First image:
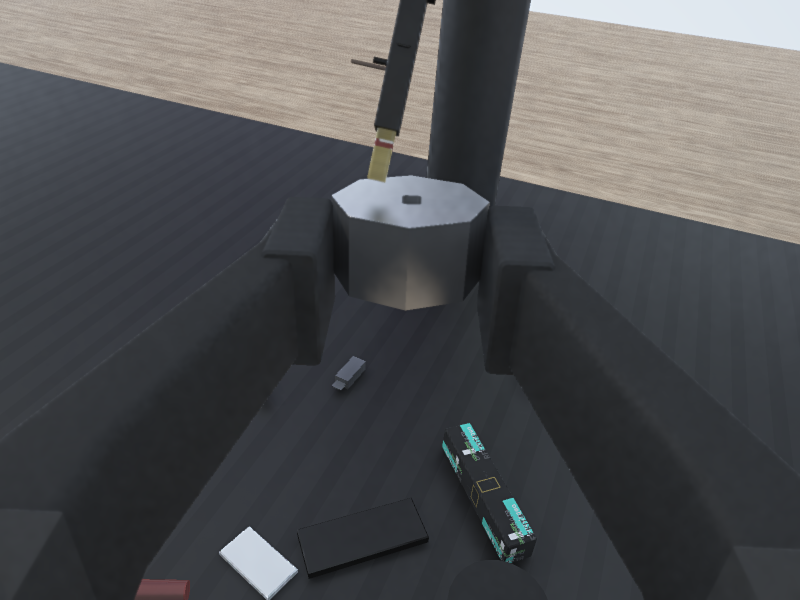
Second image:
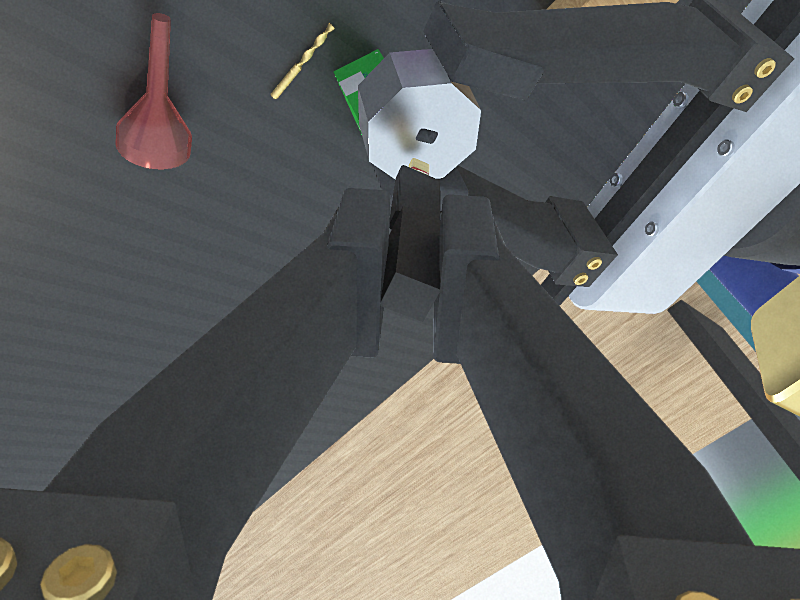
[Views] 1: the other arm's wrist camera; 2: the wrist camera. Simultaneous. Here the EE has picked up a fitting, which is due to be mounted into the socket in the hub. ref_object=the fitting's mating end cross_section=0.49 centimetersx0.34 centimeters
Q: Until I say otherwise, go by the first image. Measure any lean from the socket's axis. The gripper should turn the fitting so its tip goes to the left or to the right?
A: So the tip goes to the right.
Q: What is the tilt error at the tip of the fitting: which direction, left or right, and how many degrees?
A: Left, 10°
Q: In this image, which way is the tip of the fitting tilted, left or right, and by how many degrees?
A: Left, 10 degrees
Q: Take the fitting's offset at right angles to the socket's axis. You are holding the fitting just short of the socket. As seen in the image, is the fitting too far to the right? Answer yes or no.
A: No
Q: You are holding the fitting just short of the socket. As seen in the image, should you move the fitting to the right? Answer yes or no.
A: Yes
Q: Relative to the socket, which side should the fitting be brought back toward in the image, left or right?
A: Right
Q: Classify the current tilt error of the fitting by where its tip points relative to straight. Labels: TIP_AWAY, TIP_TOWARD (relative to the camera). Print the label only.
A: TIP_TOWARD
